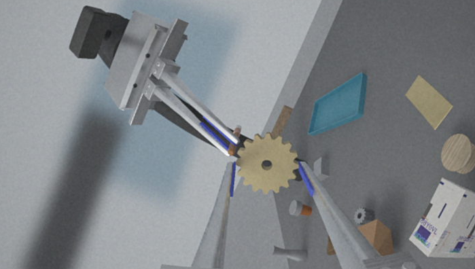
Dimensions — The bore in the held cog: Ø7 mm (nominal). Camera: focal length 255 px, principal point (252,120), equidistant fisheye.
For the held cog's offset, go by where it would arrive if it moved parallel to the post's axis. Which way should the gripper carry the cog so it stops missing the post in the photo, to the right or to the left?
It should carry it to the left.
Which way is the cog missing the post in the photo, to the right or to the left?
It's missing it to the right.
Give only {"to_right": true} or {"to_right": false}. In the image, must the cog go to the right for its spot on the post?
{"to_right": false}
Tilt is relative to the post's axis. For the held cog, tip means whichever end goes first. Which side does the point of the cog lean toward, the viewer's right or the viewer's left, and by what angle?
The viewer's right, 6°
